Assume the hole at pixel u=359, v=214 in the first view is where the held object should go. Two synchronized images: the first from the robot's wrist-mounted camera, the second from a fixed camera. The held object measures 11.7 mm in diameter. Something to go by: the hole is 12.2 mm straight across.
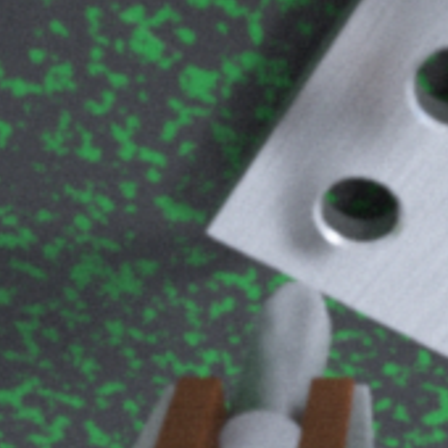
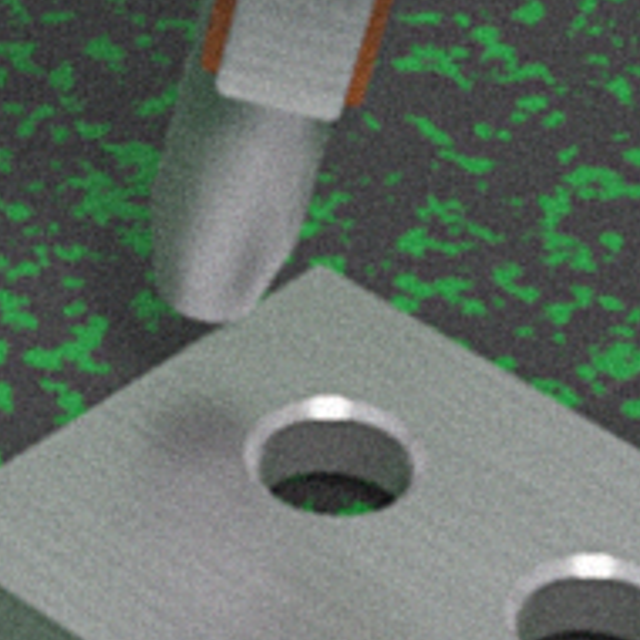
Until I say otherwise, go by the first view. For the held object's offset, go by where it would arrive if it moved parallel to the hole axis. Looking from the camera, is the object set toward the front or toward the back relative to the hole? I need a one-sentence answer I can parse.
It is set toward the back.
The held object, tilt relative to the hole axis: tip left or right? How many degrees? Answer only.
Right, 1.7°
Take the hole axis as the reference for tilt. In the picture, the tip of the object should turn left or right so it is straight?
left
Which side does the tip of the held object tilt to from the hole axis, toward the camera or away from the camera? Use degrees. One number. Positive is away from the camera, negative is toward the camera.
9.5
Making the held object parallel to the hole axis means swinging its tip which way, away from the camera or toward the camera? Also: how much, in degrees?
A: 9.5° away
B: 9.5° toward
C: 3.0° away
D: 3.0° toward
B
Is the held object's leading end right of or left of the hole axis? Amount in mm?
Left, 7.2 mm
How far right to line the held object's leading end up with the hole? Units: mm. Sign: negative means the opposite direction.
7.2
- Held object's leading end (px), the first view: (298, 304)
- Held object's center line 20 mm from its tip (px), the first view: (280, 380)
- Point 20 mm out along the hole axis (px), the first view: (348, 303)
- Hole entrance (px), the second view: (335, 457)
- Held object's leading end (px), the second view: (205, 287)
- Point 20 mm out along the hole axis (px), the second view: (351, 250)
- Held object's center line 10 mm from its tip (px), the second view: (232, 188)
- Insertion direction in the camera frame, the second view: [-0.01, 0.79, 0.62]
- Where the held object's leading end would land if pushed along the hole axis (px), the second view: (201, 361)
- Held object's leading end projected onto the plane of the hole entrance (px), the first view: (303, 272)
